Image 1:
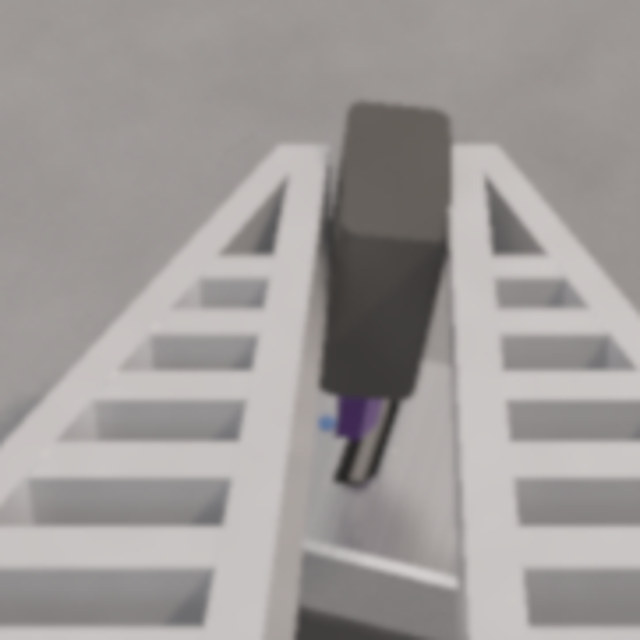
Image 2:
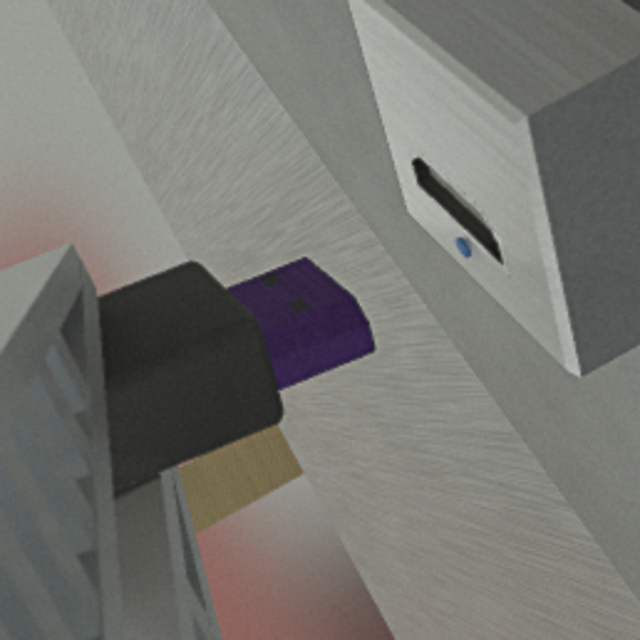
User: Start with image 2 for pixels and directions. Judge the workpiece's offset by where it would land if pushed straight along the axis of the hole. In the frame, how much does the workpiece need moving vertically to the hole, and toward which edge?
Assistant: 2.2 mm, toward the top edge
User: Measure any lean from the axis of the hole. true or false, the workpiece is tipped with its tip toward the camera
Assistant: false
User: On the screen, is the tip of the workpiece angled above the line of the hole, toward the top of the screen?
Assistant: No
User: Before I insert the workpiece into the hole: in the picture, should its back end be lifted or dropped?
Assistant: Dropped
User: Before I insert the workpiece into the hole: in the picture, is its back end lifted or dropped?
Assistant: Lifted
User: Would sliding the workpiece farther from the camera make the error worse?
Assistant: No
